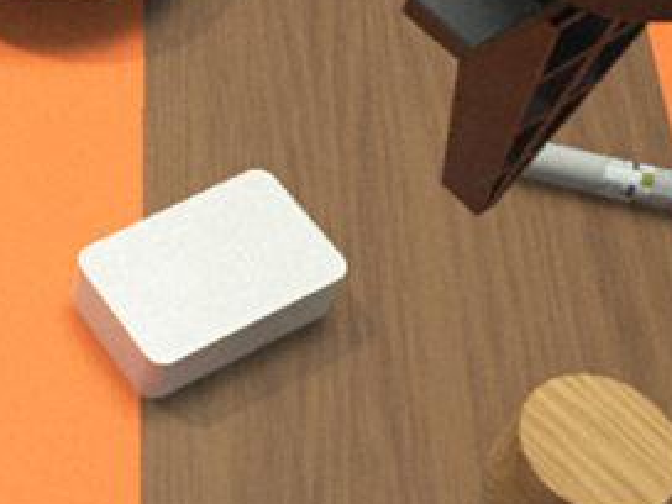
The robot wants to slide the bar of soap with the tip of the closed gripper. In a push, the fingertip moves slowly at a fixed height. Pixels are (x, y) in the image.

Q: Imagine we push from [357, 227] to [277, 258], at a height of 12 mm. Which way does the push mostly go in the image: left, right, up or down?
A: left

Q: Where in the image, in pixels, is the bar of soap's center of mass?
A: [206, 281]

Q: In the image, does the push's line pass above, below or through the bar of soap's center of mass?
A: Through it

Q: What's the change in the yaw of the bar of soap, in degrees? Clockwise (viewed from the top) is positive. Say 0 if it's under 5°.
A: 0
